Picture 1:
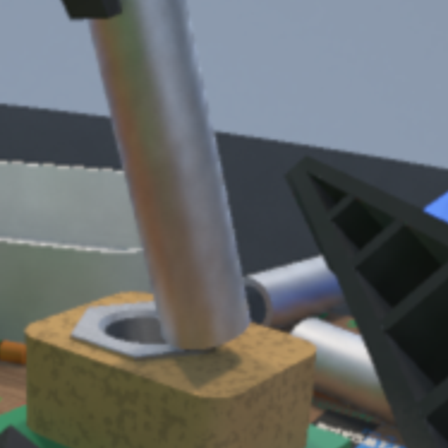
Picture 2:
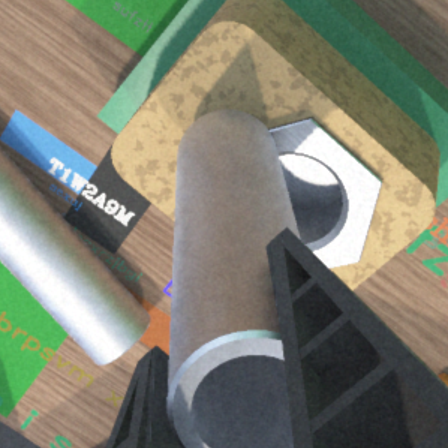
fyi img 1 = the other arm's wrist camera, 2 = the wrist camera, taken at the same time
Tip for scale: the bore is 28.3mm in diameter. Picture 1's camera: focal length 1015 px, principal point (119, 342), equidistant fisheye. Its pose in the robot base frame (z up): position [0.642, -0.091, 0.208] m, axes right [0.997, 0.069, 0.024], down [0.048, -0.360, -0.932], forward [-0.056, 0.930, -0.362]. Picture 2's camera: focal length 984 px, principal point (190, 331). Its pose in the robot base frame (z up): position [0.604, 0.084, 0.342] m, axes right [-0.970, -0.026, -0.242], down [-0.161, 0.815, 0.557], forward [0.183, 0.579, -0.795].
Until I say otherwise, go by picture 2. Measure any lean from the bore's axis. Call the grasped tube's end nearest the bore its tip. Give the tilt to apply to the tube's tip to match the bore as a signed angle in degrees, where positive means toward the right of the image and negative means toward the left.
+11°
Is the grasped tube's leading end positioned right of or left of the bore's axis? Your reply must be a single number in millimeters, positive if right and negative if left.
-21.5
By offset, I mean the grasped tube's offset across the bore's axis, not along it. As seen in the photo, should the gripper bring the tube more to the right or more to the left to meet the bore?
It should bring it more to the right.
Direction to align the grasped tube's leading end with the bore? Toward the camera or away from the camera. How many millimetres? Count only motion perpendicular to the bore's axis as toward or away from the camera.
8.3 mm away
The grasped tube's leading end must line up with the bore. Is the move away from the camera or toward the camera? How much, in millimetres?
8.3 mm away
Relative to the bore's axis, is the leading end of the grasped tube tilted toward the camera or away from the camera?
Away
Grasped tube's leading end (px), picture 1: (206, 326)
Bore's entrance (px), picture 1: (148, 326)
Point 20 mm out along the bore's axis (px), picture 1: (150, 266)
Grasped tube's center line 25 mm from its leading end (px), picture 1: (190, 252)
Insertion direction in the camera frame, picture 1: [-0.02, 0.93, 0.36]
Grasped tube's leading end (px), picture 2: (227, 158)
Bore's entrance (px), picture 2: (291, 204)
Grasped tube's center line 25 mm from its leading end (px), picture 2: (230, 189)
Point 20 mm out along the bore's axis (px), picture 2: (279, 238)
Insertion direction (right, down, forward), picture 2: [0.24, -0.56, 0.79]
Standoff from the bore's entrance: 6.1 mm
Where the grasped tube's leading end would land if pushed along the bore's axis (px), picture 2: (231, 149)
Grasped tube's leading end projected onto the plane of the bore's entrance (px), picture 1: (204, 344)
